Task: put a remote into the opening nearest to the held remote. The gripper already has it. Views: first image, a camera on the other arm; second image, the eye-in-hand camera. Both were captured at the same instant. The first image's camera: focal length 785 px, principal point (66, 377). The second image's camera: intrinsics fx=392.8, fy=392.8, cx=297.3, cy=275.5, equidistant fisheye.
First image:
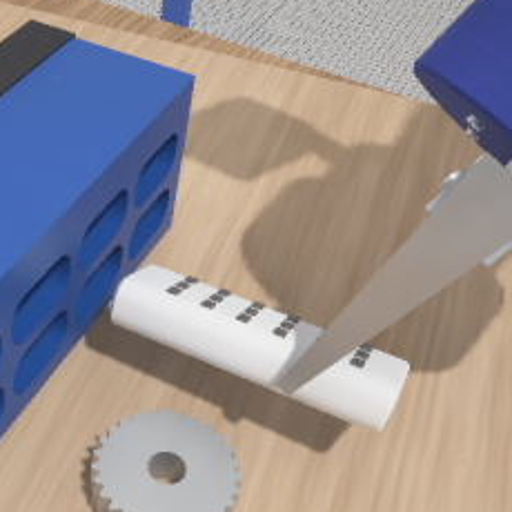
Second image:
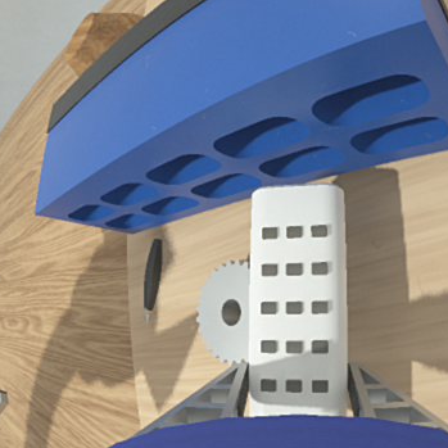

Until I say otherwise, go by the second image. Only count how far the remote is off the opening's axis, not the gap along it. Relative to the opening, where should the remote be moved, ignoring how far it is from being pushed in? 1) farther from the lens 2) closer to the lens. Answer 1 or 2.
1
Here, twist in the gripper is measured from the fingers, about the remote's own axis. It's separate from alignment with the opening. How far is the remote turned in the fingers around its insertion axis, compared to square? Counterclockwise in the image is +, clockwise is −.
9°
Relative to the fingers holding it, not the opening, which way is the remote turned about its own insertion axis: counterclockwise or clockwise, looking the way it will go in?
Counterclockwise
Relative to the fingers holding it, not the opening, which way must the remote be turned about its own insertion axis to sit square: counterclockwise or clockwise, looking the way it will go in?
Clockwise
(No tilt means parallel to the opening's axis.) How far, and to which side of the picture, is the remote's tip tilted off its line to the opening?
2° to the right
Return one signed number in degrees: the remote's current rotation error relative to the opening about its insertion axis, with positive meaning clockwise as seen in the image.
25
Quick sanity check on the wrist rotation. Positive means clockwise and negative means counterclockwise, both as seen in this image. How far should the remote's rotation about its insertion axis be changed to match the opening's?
-25°
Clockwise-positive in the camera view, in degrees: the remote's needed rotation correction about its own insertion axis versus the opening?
-25°
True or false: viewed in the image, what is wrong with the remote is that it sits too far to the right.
False
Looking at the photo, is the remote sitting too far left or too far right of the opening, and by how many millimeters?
Too far left, 1.4 mm
